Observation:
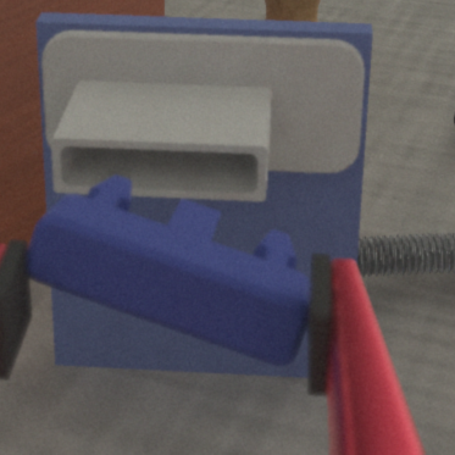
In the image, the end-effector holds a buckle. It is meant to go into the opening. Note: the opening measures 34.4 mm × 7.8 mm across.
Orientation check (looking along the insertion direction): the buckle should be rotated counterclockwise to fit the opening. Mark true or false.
True
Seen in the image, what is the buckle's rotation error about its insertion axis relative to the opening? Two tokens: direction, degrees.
clockwise 17
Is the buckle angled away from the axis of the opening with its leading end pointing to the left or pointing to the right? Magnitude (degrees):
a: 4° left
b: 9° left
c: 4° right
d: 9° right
c
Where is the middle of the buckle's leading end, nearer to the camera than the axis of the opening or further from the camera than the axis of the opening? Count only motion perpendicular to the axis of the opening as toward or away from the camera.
Nearer
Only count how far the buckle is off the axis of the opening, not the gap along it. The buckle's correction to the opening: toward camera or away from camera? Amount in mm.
Away from camera, 2 mm.
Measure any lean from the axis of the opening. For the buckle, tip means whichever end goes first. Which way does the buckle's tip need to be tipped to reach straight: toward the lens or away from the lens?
Toward the lens, by 16°.
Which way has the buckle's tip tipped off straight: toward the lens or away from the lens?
Away from the lens, by 16°.
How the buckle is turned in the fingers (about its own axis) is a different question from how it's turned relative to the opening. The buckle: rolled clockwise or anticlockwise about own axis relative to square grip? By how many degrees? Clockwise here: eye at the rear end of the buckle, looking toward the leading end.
17° clockwise
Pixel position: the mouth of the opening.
(158, 169)
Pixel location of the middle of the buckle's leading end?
(195, 222)
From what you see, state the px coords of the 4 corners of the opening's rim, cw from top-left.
(59, 145), (258, 153), (257, 193), (61, 185)
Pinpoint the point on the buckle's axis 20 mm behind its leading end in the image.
(181, 255)
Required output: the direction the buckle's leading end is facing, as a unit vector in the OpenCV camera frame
[0.08, -0.13, 0.99]
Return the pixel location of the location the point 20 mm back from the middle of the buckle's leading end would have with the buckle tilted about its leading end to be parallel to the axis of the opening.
(183, 292)
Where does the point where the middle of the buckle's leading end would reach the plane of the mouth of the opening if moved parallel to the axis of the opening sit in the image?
(205, 168)
